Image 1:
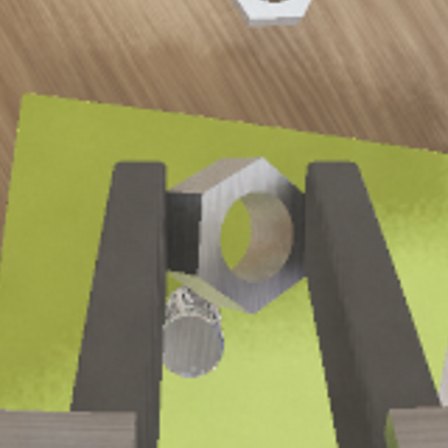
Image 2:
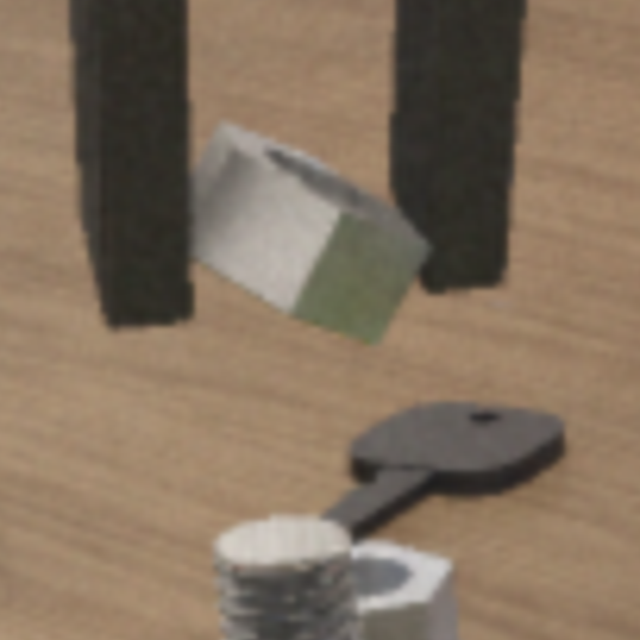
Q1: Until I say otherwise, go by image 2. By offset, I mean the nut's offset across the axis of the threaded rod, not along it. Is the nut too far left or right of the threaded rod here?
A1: right
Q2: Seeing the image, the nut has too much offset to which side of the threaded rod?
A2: The right
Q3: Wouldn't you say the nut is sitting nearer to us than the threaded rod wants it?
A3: No
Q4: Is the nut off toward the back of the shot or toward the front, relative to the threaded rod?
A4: Toward the back
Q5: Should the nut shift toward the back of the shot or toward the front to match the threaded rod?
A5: Toward the front
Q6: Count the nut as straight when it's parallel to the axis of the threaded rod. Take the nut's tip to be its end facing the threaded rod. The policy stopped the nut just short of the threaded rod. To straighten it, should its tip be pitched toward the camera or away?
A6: Its tip should be pitched away from the camera.
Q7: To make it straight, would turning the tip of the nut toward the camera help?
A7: No
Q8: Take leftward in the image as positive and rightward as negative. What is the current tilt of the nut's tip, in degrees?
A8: 32°
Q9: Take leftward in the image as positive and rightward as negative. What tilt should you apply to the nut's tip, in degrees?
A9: -32°
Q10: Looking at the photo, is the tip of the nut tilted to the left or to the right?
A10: To the left.
